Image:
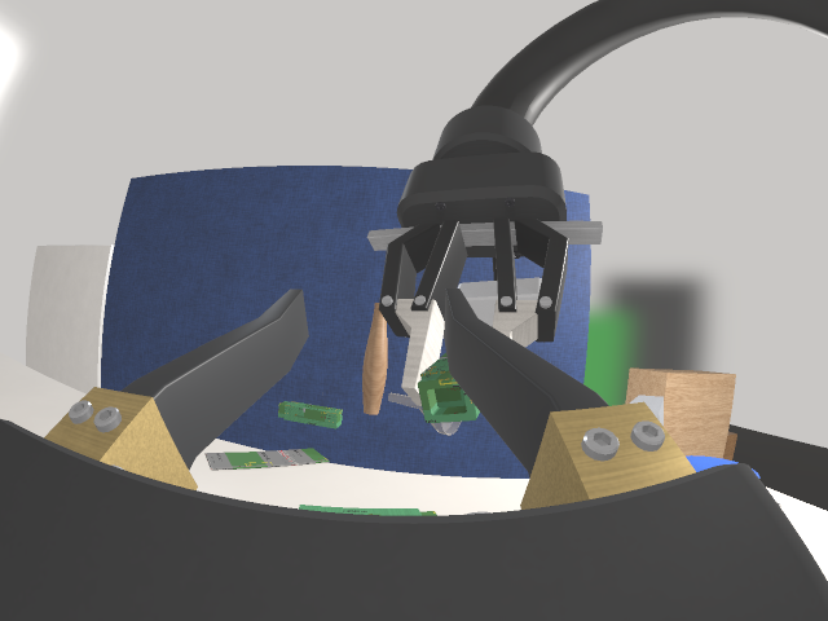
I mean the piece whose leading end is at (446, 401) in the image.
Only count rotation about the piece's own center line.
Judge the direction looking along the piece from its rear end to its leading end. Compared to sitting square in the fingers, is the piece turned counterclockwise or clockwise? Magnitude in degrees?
10° clockwise
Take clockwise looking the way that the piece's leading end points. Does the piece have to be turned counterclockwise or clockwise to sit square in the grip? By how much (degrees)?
10° counterclockwise
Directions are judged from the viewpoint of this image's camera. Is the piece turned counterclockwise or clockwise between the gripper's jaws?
counterclockwise
